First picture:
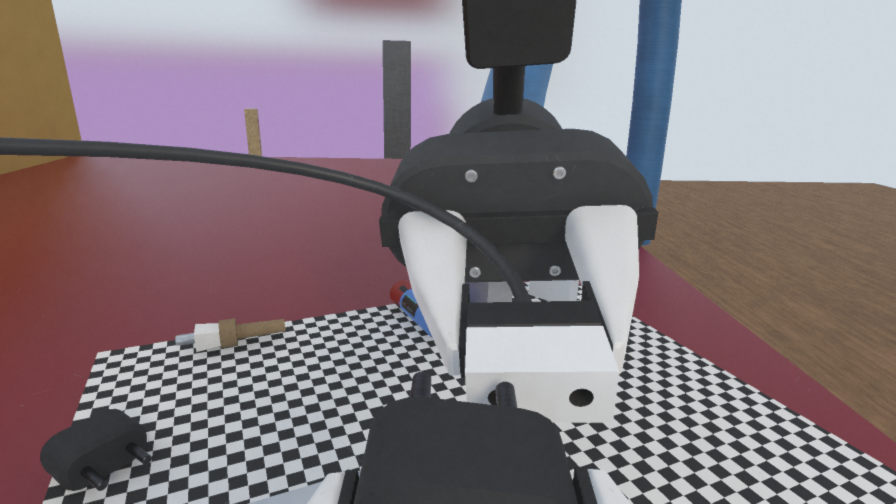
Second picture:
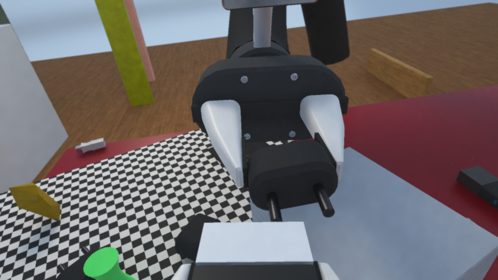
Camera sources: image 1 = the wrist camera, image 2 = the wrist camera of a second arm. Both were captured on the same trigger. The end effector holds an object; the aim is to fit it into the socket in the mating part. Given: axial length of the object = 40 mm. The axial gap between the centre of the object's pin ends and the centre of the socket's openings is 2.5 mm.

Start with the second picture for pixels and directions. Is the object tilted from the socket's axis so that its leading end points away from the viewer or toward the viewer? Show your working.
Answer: Leading end at [302, 218]
30 mm back along its center line: [289, 172]
If it were straight, that would be at [291, 175]
The difference has a component of 3.5 px toward the viewer
At about 1.88 px/mm, that's 3.5 / 1.88 = 1.9 mm
Its back end leans asin(1.9 / 30) = 4° that way, so its leading end points away from the viewer
Final answer: Away
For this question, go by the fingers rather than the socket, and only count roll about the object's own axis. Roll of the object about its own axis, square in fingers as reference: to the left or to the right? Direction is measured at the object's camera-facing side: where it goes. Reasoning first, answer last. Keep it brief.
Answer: Across its leading end, its midline runs from [271, 224] to [335, 212]
Square in the fingers, that would run from [270, 220] to [334, 216]
So it's rolled about 10° to the left
Final answer: Left
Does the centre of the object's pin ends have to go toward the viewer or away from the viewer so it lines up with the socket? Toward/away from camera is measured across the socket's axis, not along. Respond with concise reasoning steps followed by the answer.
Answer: The second picture: leading end at [302, 218], socket at [254, 239]
The first picture: leading end at [463, 382], socket at [540, 397]
Let g be the gap along the axis, d the offset away from the second picture's camera, and s the offset to the right in the second picture
s ≈ 18.5 mm
In the second picture it looks 6.8 mm out along the axis: 0.69 g - 0.72 d + 0.09 s = 6.8
In the first picture it looks -5.0 mm out along the axis: 0.7 g + 0.69 d - 0.18 s = -5.0
Solving: g = 2.4 mm, d = -4.8 mm
Final answer: Away
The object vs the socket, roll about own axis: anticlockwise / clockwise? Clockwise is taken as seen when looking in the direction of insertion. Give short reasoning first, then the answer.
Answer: Across its leading end, its midline runs from [271, 224] to [335, 212]
Matched to the socket, that would run from [270, 220] to [334, 217]
So it's rolled about 11° clockwise
Final answer: Clockwise
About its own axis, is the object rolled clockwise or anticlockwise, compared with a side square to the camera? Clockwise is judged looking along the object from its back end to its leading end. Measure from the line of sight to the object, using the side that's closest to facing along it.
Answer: Anticlockwise
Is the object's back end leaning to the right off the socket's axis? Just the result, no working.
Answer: No
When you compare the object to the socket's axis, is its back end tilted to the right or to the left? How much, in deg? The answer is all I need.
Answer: 2 degrees left
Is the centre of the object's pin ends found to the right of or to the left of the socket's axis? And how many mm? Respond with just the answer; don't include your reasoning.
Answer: 18.5 mm right
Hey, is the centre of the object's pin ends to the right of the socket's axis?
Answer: Yes
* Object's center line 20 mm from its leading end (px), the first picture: [465, 450]
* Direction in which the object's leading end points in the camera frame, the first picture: [0.01, -0.41, 0.91]
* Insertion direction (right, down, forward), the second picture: [-0.01, 0.41, -0.91]
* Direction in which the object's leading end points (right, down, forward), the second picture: [0.04, 0.46, -0.89]
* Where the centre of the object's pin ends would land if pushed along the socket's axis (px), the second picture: [304, 223]
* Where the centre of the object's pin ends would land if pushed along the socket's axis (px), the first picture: [463, 375]
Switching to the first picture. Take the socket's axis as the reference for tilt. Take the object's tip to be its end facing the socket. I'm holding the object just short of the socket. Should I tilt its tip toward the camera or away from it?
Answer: Toward the camera.
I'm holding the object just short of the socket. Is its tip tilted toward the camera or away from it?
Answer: Away from the camera.
